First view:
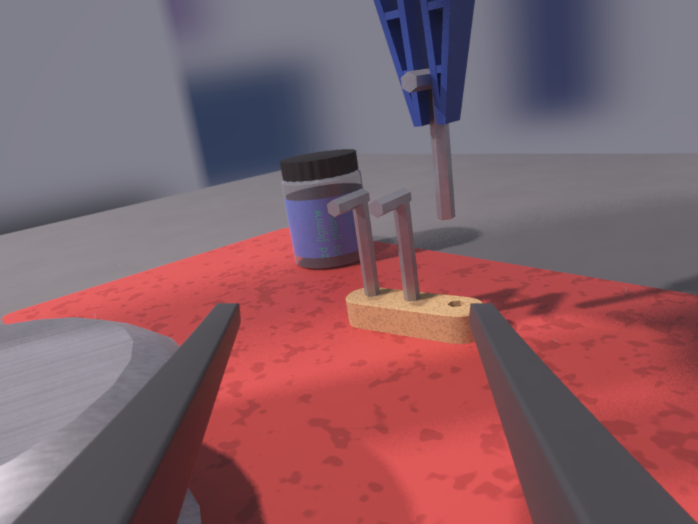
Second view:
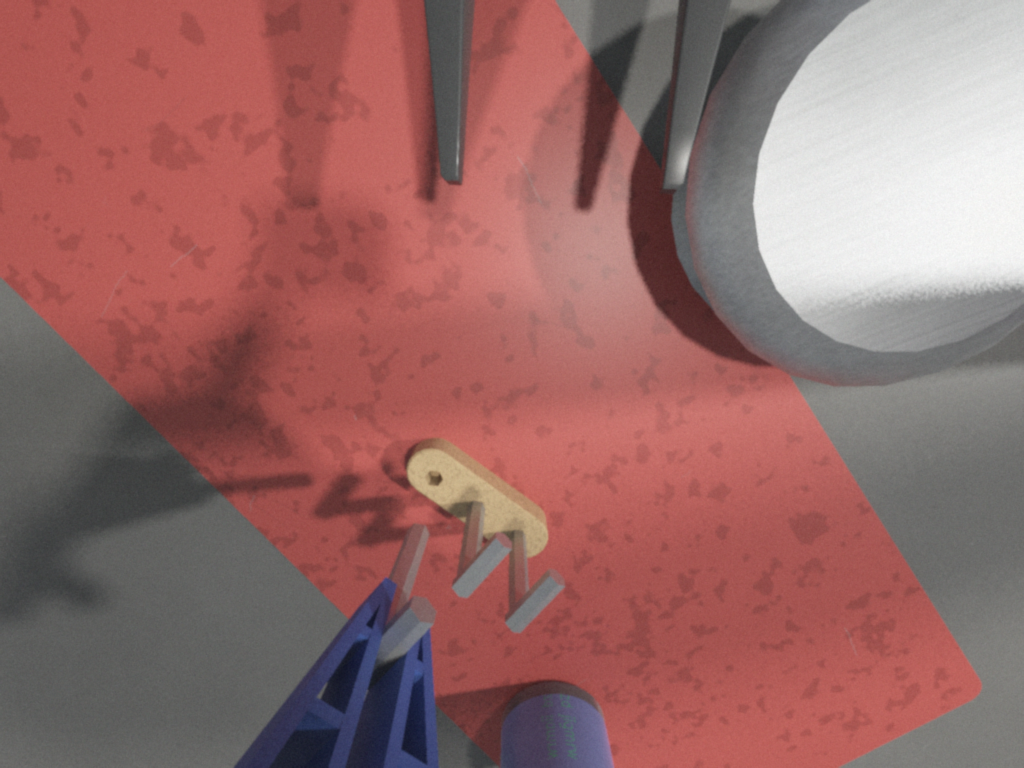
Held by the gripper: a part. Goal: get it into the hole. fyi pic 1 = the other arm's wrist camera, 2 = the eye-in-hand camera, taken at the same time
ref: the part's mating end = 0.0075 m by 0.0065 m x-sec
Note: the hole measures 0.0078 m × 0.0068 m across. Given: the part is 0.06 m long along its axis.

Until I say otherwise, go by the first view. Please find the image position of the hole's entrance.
(456, 303)
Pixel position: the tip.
(446, 218)
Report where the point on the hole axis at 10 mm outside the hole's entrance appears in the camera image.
(454, 282)
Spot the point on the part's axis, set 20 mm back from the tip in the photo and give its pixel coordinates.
(442, 170)
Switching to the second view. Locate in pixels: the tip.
(418, 531)
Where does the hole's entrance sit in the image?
(434, 478)
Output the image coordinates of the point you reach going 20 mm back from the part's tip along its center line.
(405, 567)
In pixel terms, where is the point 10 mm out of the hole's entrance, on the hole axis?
(430, 489)
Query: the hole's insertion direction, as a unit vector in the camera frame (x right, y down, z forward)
[0.00, -0.27, 0.96]
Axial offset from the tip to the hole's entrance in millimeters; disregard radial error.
39 mm
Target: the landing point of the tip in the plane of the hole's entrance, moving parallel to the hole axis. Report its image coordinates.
(435, 480)
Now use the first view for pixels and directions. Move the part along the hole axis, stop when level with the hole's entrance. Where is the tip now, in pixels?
(454, 303)
